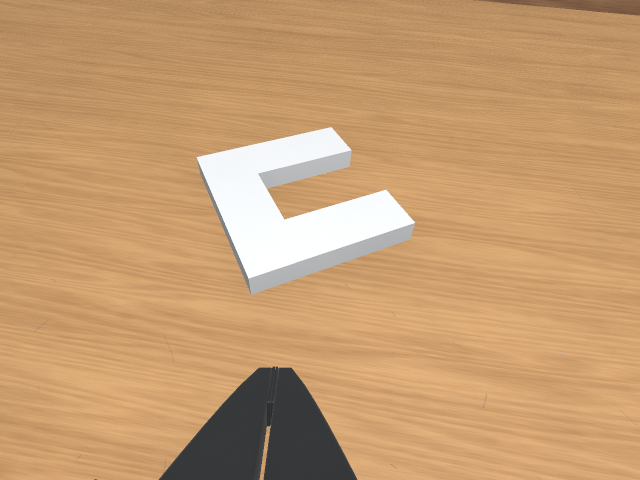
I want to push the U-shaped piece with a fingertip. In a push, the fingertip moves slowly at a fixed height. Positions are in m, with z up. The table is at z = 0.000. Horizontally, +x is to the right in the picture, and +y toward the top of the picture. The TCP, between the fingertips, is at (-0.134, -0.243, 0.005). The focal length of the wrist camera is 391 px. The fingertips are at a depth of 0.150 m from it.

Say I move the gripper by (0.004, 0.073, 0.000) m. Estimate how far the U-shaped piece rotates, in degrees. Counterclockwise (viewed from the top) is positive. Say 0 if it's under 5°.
0
